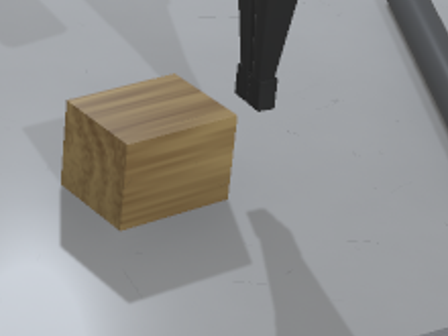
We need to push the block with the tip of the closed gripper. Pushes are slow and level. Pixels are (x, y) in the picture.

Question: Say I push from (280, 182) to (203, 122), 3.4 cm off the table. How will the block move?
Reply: It slides, and turns counterclockwise by about 25° (seen from above).
